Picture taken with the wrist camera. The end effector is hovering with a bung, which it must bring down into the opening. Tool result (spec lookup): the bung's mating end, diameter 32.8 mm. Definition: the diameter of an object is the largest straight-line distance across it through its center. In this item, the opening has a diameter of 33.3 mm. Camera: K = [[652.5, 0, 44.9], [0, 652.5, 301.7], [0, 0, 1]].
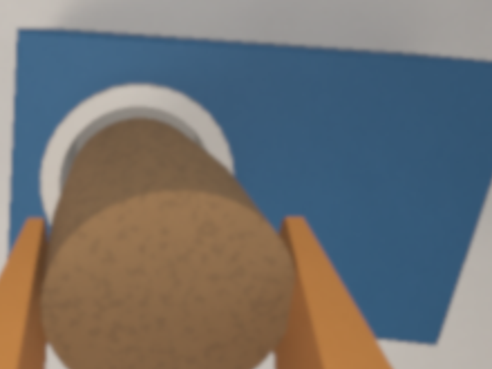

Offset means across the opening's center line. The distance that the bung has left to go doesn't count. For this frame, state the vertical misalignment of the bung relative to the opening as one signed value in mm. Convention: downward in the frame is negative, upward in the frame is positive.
+3 mm
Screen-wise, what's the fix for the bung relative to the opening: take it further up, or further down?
Take it further down on the screen.
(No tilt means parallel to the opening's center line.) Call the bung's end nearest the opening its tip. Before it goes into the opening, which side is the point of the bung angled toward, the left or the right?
It's angled toward the left.
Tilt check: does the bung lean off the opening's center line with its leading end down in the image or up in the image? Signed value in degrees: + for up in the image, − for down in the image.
9
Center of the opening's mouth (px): (135,185)
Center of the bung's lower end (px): (135,183)
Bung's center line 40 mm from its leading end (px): (162,290)
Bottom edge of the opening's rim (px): (131,257)
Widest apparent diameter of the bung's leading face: 135 px
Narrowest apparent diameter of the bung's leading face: 123 px
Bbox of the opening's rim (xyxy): [59, 106, 213, 258]
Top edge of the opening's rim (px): (139,106)
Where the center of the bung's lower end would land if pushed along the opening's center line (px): (135,169)
